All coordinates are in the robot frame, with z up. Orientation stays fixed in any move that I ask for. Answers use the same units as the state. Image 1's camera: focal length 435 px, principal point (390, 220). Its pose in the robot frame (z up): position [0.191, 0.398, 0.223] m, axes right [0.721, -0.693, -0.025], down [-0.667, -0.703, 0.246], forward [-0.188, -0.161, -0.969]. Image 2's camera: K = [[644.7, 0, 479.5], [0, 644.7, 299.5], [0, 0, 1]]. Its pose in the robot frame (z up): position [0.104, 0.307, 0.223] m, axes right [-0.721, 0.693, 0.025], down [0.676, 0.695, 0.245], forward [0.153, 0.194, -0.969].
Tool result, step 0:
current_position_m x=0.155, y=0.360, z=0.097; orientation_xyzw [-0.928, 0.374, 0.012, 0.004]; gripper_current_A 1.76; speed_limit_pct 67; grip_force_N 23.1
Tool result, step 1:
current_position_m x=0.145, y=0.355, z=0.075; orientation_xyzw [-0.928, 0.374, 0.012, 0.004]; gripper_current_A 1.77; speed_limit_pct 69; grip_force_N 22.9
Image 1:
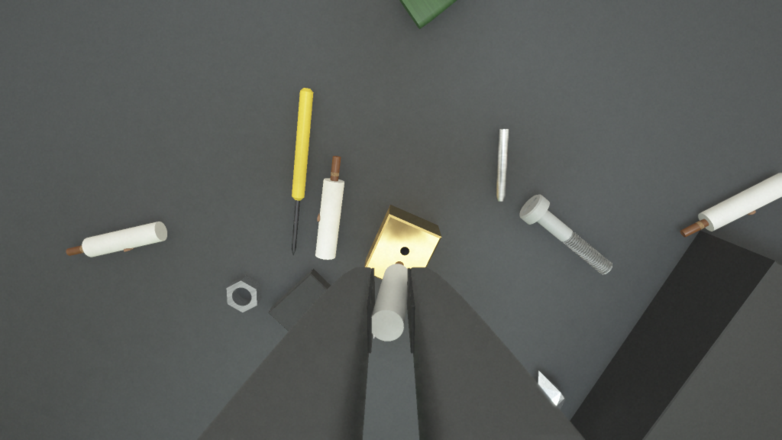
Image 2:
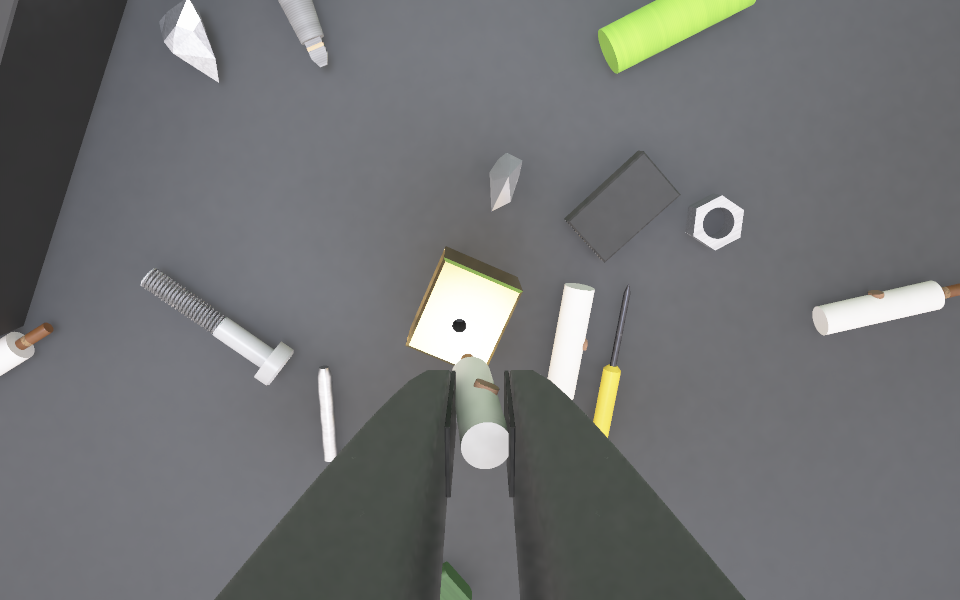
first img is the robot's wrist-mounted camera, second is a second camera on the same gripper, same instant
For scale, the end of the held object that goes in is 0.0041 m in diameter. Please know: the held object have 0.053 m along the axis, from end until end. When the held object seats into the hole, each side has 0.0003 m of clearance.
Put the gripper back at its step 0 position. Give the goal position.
x=0.155, y=0.360, z=0.097
